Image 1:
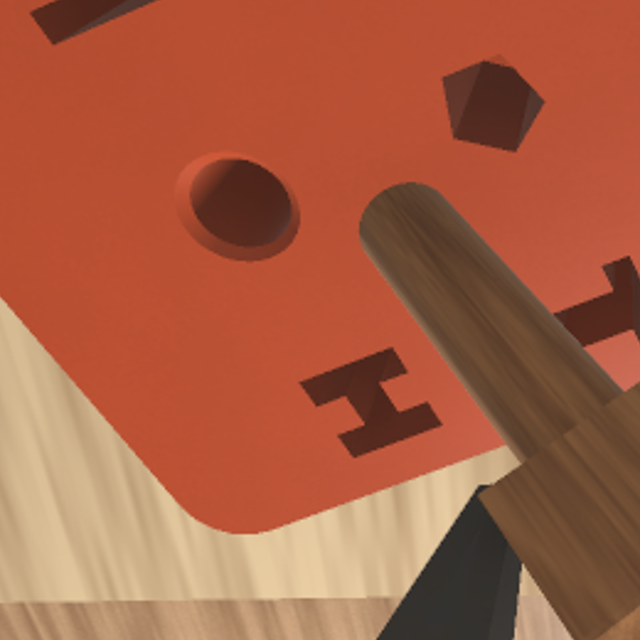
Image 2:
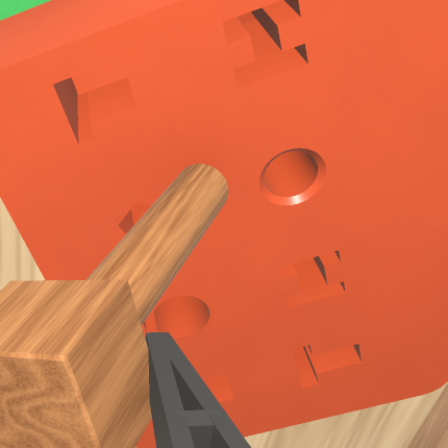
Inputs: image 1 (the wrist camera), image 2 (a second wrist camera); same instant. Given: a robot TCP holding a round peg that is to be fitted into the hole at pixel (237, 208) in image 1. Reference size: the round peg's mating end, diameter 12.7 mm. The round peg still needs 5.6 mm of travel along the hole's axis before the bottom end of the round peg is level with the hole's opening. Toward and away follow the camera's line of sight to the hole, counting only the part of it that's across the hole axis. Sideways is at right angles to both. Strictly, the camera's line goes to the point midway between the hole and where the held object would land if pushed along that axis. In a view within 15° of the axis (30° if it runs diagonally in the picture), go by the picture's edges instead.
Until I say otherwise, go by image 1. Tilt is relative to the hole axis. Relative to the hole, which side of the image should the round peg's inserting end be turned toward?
Right
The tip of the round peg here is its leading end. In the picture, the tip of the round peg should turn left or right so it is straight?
right
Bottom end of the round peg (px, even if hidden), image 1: [404, 224]
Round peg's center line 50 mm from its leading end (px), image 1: [572, 427]
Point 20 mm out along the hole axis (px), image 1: [186, 276]
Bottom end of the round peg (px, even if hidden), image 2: [203, 187]
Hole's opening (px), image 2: [292, 177]
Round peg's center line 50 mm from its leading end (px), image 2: [114, 300]
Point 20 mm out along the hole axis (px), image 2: [318, 223]
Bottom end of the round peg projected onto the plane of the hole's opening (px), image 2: [199, 175]
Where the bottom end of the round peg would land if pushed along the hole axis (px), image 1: [411, 207]
